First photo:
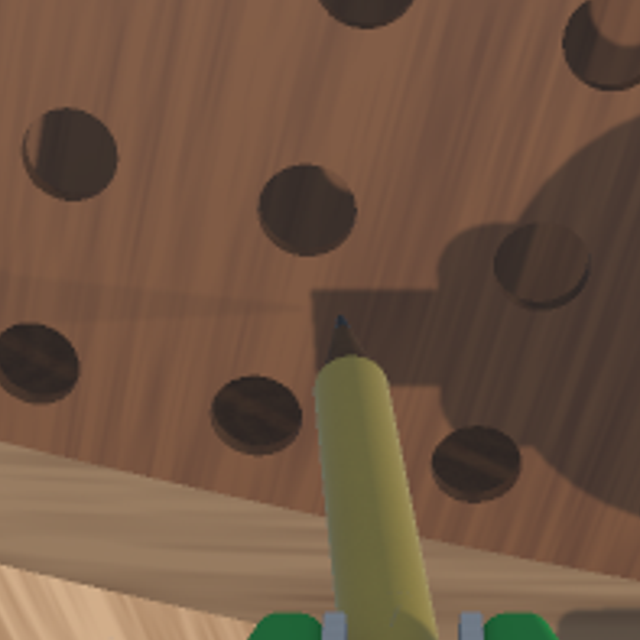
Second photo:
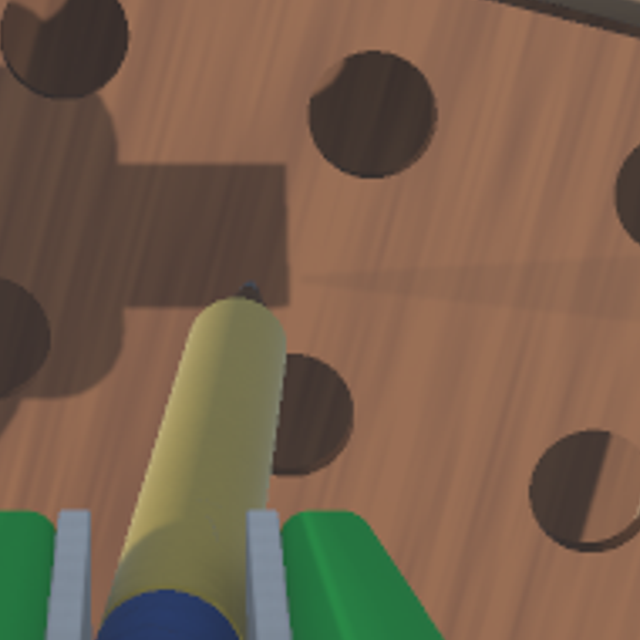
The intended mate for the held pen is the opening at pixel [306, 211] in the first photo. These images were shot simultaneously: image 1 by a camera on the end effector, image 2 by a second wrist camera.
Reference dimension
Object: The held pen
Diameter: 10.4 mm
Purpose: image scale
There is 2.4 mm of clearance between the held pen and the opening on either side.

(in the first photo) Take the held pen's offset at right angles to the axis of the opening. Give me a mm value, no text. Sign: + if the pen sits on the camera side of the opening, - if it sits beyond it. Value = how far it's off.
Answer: -16
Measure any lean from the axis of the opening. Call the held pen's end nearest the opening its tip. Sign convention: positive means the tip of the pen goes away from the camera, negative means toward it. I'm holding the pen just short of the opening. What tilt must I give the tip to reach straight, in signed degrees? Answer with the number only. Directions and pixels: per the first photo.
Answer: -2.7
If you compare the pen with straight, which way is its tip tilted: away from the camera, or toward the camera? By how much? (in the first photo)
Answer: Away from the camera, 2.7 degrees
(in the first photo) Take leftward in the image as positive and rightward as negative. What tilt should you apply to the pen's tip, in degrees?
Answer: -5.4°
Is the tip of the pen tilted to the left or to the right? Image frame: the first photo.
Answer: The tip is tilted to the left.
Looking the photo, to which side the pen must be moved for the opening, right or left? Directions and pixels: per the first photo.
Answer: Left
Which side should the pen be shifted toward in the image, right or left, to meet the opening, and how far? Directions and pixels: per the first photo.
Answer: Left, 7 mm
